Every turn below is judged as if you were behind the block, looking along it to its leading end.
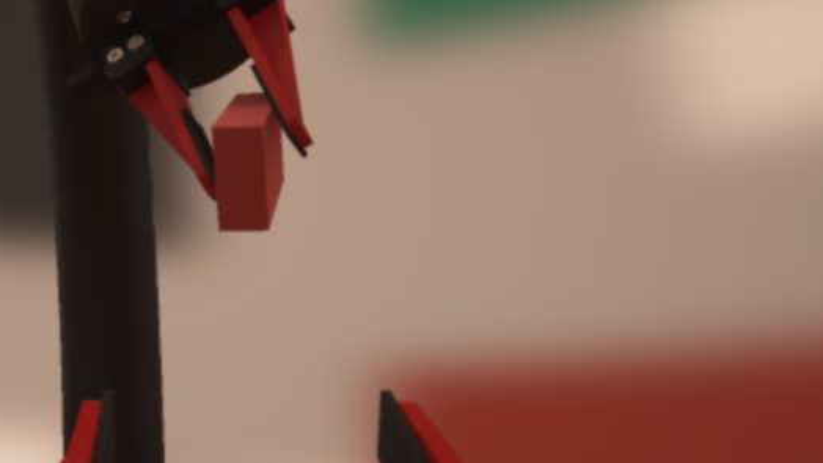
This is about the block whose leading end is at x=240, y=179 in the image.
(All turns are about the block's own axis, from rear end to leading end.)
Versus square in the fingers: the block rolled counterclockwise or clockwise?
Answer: Counterclockwise
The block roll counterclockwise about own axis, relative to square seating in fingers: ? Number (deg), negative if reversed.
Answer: 28.7
